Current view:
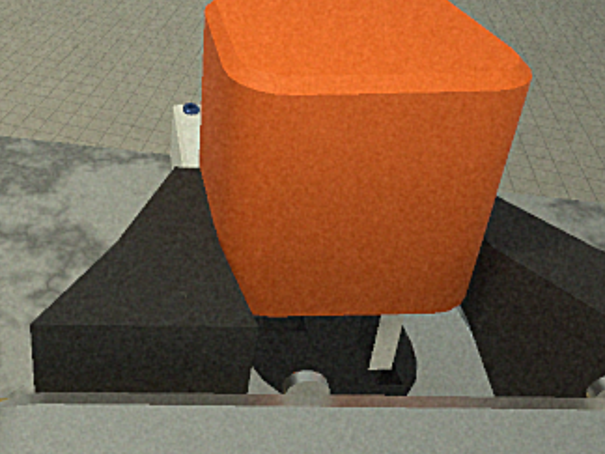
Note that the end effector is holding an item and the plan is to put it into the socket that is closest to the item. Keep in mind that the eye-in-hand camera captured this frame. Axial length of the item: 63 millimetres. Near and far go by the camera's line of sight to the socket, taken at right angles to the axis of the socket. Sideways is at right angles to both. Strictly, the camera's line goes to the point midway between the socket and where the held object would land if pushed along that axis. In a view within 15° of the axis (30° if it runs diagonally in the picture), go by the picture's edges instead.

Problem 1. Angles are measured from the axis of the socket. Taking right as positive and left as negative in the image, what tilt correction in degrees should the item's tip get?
-2°
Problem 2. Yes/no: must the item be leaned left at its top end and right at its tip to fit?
no
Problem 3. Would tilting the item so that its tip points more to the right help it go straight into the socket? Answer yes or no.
no
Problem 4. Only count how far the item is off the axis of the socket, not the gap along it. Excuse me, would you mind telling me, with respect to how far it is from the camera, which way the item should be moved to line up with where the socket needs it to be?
Farther from the camera
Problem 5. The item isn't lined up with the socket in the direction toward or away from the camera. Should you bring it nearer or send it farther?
Farther
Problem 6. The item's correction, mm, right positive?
2.7 mm
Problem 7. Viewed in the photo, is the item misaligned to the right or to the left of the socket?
Left
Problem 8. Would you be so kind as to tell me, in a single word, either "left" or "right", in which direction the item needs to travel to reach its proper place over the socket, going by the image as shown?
right
